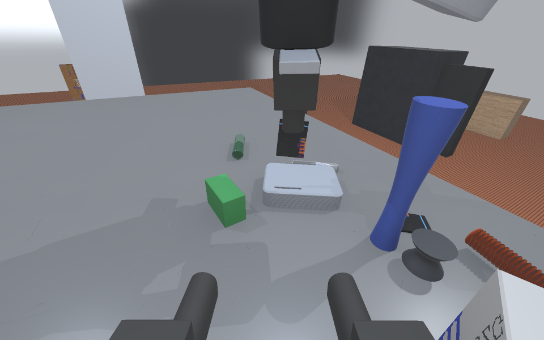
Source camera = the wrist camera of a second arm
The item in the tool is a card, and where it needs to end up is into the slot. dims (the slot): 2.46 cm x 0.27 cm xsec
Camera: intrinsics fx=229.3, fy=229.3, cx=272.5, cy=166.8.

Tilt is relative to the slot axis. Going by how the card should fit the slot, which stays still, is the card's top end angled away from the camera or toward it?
The top end is angled 10 degrees away from the camera.
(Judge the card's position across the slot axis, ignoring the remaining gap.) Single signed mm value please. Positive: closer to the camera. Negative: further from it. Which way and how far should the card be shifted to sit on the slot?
4.6
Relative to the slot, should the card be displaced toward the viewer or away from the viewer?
Toward the viewer
